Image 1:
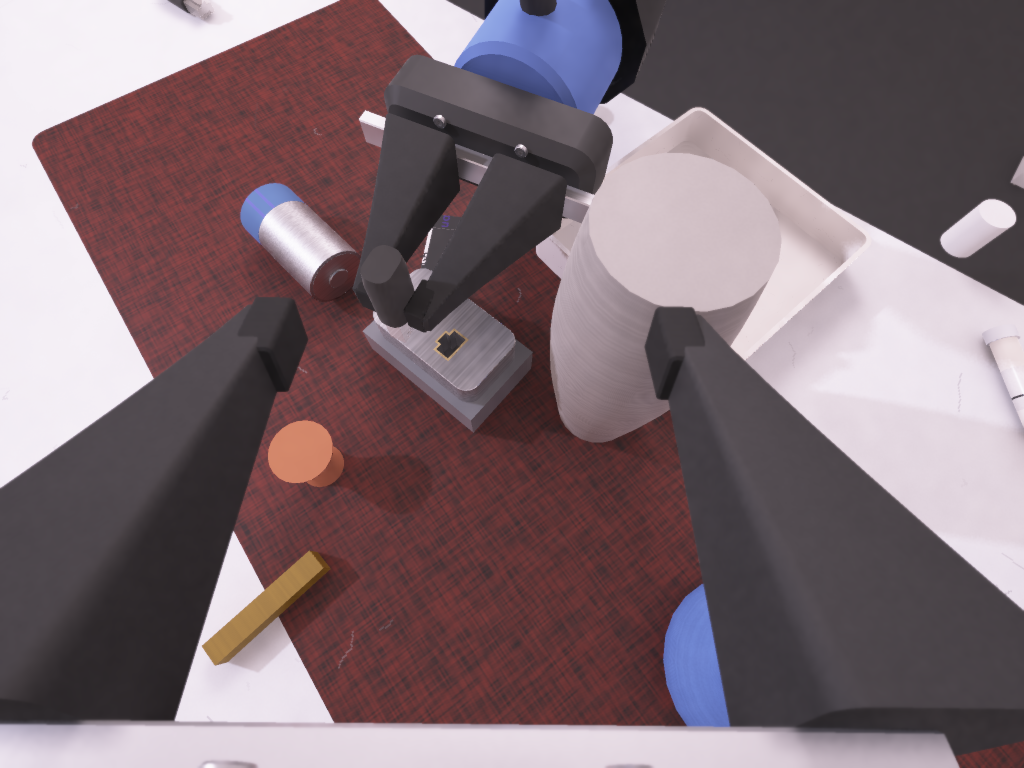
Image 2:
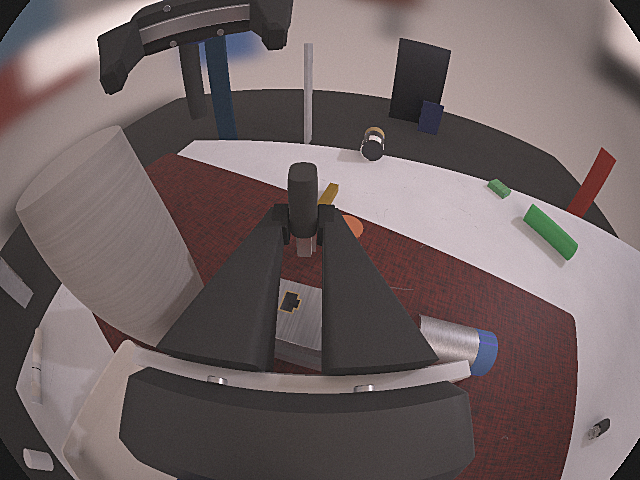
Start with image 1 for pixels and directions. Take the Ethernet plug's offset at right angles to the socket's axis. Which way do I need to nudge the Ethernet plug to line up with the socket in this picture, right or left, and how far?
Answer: Right, 16.1 mm

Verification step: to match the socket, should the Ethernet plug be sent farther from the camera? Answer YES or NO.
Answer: YES

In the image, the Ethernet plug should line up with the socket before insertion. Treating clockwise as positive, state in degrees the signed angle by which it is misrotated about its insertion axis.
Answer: -15°
